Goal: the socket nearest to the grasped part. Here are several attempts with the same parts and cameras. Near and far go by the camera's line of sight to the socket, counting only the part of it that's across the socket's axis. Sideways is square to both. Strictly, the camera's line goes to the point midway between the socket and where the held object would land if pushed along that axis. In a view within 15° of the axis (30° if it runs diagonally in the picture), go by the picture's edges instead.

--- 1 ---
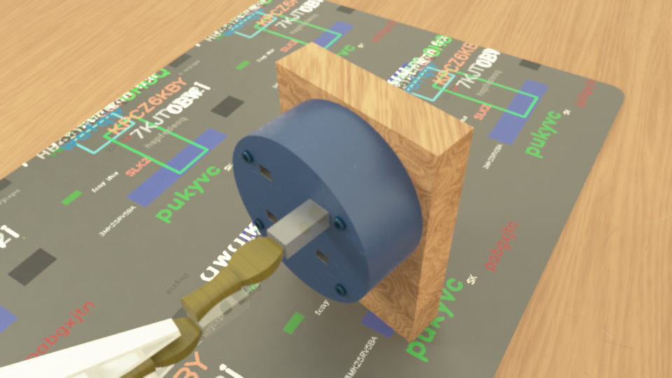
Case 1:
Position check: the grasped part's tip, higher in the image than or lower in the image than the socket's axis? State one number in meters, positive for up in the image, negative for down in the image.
+0.0089
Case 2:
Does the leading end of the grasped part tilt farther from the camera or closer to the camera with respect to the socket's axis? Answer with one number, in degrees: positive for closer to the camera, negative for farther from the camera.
-4.3
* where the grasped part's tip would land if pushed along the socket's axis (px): (305,244)

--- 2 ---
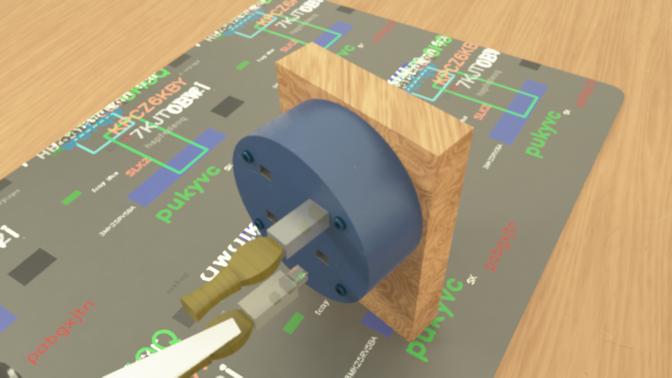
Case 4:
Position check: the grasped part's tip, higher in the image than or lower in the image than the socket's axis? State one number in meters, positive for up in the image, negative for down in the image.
+0.0001
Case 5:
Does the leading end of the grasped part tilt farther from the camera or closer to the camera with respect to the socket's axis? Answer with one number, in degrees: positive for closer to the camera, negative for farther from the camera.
0.0
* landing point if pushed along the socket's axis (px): (321,256)

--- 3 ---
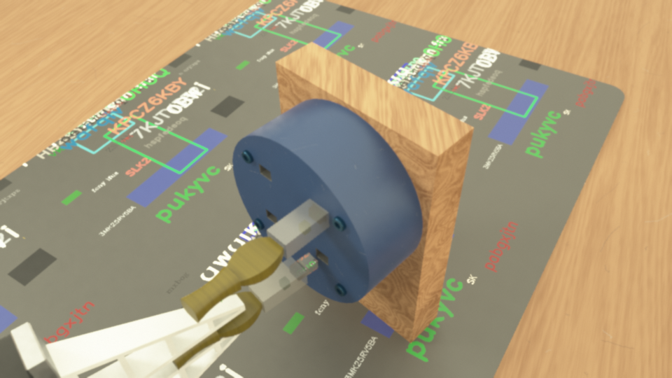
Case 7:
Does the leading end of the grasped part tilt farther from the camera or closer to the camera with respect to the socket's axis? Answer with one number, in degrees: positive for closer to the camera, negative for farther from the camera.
+2.6
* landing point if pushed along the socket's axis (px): (317,257)

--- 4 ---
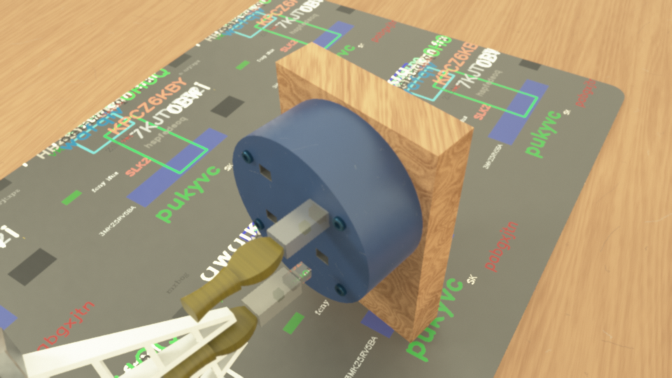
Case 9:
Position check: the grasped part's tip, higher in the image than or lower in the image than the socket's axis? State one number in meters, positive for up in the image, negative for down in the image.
+0.0002
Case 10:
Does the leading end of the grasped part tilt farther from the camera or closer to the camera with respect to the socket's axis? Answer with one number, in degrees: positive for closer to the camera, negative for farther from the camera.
+0.1
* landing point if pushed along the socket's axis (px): (321,256)

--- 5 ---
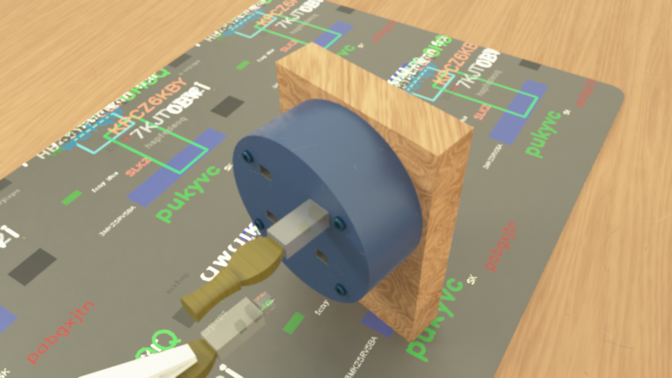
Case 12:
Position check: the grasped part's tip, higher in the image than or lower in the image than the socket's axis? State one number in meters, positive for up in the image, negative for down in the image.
0.0000
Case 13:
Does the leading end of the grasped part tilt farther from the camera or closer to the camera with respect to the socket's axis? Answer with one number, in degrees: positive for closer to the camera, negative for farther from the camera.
0.0
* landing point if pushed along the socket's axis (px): (322,256)

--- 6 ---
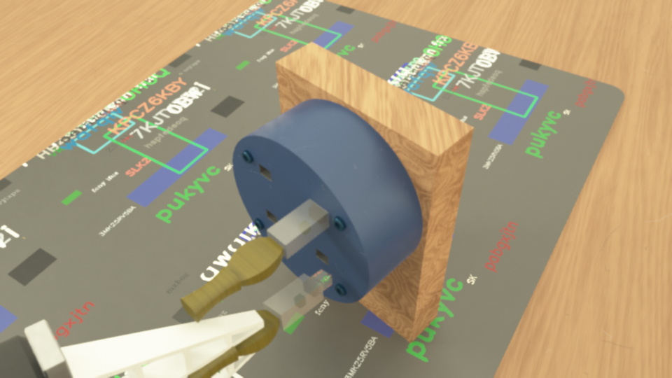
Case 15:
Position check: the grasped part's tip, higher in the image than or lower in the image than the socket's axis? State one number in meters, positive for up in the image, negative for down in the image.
-0.0078
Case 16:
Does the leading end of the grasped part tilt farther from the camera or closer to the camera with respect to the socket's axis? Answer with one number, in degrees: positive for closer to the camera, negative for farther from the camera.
-7.1
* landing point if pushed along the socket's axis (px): (335,269)

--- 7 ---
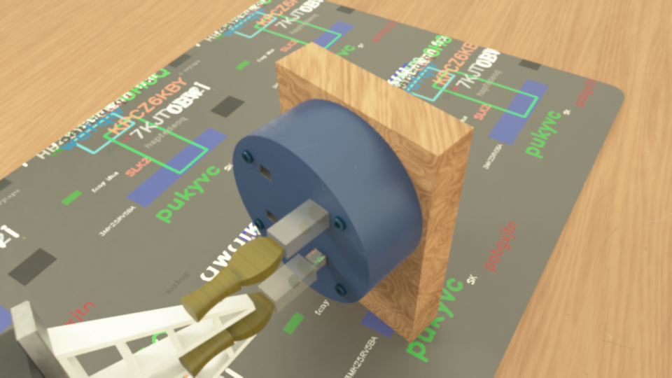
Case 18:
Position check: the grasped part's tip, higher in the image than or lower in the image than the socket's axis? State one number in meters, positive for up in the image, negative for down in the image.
+0.0008
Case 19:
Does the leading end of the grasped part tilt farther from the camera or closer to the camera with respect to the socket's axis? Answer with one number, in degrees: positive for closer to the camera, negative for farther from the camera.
+0.4
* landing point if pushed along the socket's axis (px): (322,254)

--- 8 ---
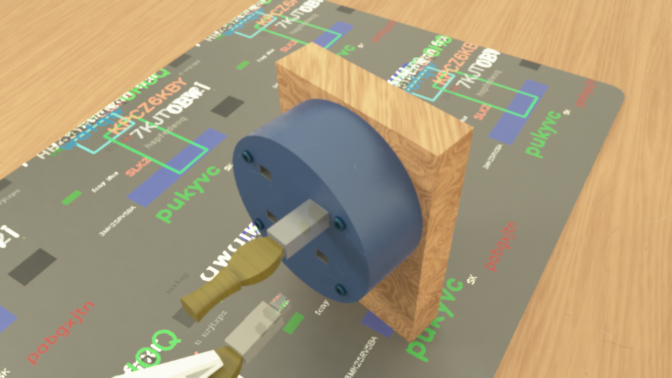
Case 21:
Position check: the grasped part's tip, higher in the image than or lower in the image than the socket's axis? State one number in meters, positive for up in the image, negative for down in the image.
-0.0042
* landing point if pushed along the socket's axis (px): (321,269)
